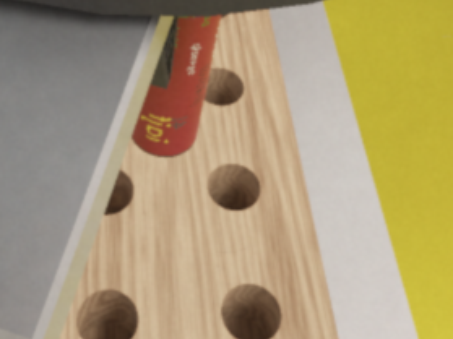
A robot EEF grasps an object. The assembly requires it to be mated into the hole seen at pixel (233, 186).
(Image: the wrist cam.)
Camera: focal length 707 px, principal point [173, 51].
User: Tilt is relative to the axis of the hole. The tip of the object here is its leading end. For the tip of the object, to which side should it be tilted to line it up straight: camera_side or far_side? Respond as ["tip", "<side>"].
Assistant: ["tip", "far_side"]
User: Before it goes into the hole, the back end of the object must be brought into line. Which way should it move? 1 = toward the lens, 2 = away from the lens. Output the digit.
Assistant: 1
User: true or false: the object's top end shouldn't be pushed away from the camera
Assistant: true
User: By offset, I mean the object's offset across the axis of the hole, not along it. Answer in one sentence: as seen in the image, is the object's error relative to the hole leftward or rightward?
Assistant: Its error is leftward.
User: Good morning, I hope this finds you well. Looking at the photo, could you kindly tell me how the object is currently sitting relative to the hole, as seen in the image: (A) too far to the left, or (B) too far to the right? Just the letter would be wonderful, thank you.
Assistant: A
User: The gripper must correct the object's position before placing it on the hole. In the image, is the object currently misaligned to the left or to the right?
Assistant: To the left
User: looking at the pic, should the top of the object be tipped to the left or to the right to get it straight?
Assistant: left
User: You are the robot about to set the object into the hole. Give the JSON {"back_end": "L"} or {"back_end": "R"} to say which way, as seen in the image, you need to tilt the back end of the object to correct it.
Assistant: {"back_end": "L"}
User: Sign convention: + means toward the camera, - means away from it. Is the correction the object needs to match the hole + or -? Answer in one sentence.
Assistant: The correction is -.
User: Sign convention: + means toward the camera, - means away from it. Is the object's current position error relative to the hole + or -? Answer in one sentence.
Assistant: The error is +.
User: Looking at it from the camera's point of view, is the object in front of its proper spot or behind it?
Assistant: front
